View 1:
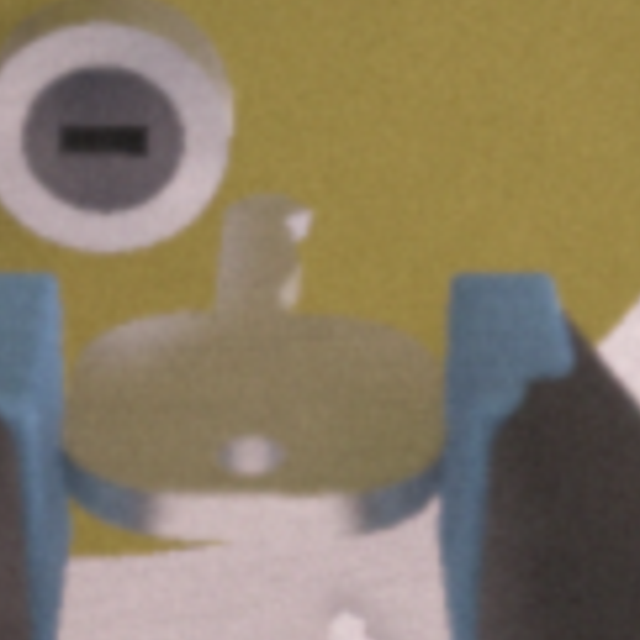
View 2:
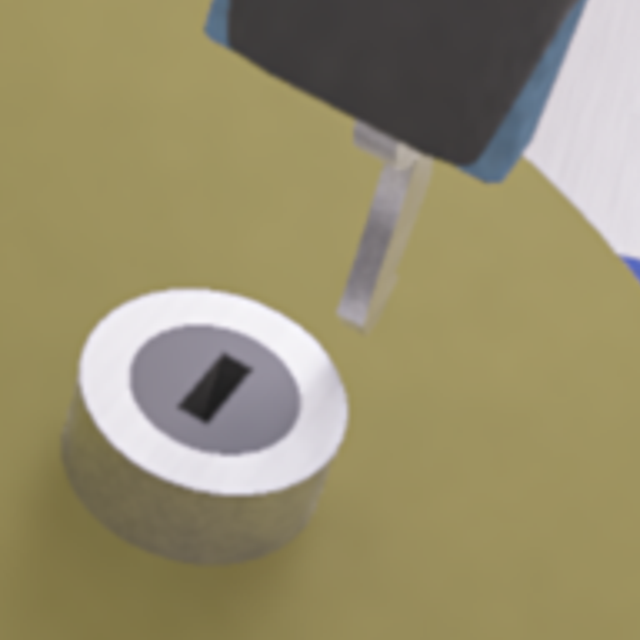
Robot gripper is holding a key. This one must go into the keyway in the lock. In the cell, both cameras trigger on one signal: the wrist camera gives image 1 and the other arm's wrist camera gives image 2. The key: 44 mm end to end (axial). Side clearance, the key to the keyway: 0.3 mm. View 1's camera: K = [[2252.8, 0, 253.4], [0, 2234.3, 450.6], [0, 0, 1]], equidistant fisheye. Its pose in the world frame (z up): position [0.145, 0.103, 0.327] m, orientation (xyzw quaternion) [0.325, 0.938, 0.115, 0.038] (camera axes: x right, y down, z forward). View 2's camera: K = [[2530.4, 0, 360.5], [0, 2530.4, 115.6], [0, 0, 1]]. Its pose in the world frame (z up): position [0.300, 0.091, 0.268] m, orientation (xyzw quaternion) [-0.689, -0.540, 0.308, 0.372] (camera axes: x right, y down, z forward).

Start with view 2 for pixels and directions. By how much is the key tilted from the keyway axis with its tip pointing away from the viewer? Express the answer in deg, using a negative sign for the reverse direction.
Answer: 2
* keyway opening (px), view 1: [103, 140]
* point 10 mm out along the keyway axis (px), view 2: [247, 286]
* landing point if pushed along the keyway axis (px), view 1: [269, 204]
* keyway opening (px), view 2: [215, 388]
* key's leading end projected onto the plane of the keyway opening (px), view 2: [358, 324]

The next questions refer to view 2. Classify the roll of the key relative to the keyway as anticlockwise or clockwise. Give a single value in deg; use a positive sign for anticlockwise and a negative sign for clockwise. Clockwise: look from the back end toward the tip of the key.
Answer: 1

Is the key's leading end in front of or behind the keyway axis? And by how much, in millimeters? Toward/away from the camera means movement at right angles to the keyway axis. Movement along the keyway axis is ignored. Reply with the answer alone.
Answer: behind, 10.7 mm
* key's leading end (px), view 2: [359, 323]
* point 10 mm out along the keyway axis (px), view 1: [94, 196]
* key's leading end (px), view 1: [269, 205]
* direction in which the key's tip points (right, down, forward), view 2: [-0.22, 0.73, 0.64]
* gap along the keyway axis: 0.2 mm
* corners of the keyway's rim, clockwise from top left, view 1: [57, 124], [148, 124], [148, 155], [58, 155]

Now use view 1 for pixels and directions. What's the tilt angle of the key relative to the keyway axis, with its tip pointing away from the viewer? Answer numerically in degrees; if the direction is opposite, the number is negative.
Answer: 1

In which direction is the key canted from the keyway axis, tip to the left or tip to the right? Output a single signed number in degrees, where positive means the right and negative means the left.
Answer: 2
